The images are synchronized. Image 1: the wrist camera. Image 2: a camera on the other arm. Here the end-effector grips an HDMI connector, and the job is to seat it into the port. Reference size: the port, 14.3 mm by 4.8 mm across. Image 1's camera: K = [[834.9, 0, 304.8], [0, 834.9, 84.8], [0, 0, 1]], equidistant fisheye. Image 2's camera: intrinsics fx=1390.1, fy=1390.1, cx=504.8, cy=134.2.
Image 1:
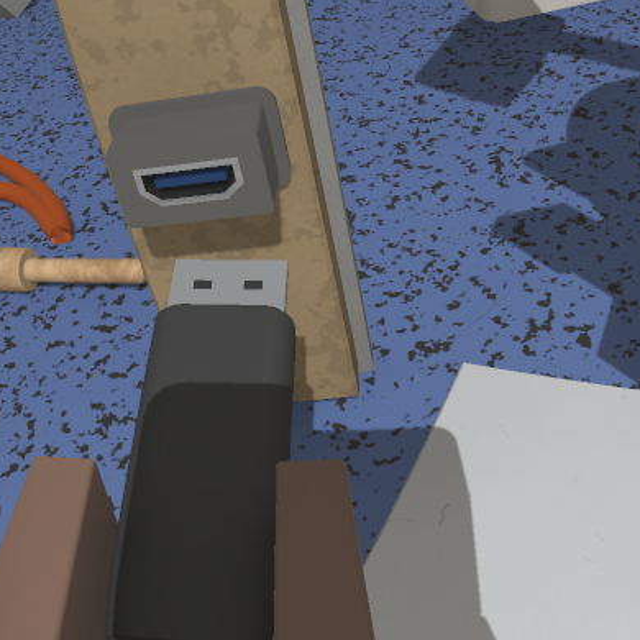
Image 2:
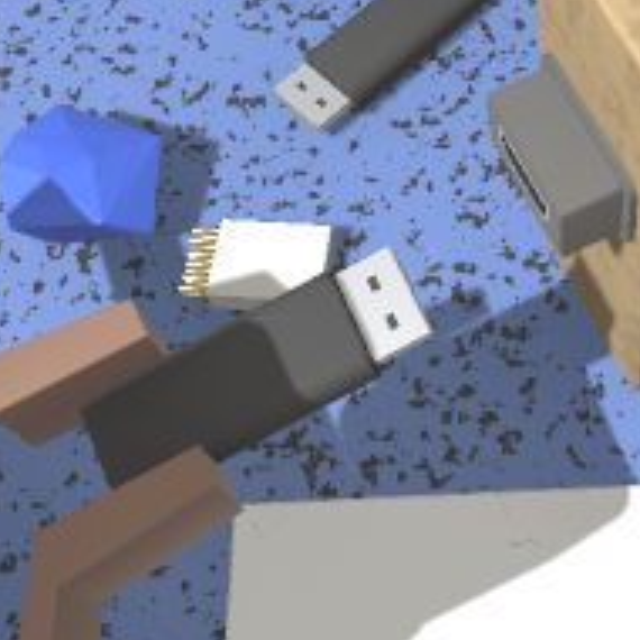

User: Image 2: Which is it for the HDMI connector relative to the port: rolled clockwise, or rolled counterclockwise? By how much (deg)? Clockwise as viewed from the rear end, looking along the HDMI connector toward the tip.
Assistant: 7.9° clockwise
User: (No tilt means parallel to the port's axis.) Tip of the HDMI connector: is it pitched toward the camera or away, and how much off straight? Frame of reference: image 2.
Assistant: Toward, 10.0°
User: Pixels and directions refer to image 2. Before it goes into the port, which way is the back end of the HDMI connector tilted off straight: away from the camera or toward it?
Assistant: The back end is tilted 10.0° away from the camera.
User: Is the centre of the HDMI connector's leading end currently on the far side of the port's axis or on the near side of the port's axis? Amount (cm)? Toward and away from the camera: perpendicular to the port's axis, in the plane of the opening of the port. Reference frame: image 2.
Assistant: 0.43 cm to the near side
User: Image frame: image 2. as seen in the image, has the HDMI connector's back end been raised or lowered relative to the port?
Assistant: it's been lowered.
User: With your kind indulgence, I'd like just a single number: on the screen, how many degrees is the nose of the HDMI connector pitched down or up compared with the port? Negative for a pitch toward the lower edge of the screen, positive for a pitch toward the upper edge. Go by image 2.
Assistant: +3.2°
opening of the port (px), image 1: (189, 183)
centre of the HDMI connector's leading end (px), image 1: (233, 270)
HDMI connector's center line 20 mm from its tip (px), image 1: (217, 405)
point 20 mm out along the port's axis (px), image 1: (166, 266)
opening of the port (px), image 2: (524, 176)
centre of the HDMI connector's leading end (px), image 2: (413, 291)
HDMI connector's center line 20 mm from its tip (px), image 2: (288, 358)
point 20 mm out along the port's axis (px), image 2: (401, 233)
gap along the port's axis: 2.23 cm
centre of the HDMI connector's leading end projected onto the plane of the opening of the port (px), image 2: (553, 225)
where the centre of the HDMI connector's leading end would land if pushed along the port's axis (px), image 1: (249, 175)
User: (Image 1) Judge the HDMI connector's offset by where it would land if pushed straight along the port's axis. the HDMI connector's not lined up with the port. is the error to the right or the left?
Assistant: to the right
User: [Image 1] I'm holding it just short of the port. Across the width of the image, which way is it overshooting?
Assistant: To the right.
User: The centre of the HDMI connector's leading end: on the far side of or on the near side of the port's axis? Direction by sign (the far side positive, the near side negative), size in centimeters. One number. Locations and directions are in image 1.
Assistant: -0.39
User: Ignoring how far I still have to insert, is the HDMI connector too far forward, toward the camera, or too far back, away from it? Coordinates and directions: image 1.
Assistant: It's too far forward.
